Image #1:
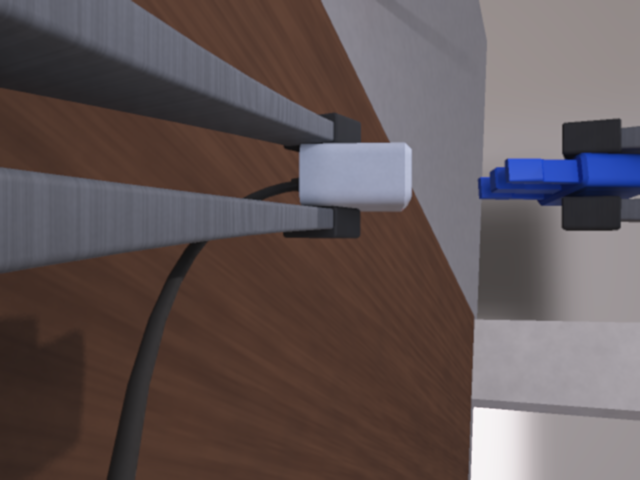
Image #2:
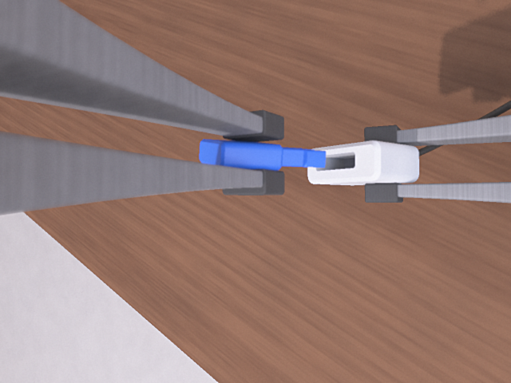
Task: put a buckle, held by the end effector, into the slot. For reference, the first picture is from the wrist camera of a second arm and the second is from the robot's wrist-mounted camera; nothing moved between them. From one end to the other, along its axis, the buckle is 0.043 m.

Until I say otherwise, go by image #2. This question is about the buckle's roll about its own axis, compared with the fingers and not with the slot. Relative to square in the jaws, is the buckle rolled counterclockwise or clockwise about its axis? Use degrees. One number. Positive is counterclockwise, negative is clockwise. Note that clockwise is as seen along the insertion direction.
-10
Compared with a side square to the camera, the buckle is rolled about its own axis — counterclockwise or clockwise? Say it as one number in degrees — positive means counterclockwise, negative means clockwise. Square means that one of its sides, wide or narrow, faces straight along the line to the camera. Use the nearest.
-3
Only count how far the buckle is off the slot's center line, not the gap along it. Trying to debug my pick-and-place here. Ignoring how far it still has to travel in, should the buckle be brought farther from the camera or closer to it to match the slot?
Farther
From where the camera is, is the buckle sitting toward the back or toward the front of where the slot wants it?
front
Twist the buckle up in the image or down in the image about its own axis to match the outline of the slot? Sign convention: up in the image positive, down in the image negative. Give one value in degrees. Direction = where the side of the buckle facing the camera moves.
10
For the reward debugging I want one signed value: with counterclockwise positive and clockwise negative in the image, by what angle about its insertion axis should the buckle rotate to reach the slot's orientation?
10°
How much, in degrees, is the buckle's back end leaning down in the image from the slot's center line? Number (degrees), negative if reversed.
2
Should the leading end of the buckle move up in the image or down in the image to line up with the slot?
down
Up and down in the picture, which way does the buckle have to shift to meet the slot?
Down
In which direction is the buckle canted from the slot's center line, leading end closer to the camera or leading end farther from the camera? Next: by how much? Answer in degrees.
14° closer
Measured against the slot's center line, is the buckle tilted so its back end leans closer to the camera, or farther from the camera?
farther
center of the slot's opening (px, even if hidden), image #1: (408, 184)
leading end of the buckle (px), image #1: (492, 179)
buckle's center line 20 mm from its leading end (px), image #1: (559, 181)
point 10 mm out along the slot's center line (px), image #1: (442, 183)
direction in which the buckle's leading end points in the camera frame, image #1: [-0.99, 0.00, -0.13]
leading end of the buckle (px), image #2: (311, 157)
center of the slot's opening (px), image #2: (334, 161)
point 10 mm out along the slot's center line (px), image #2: (319, 160)
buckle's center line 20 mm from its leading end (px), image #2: (266, 155)
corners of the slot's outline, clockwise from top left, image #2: (315, 156), (355, 151), (355, 168), (315, 171)
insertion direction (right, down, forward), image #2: [0.78, 0.02, 0.62]
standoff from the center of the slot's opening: 23.2 mm
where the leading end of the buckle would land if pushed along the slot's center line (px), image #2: (349, 160)
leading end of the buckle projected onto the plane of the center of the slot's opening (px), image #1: (409, 180)
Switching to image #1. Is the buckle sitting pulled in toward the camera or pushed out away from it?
Pulled in toward the camera, 8.5 mm.
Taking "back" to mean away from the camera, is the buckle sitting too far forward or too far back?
too far forward
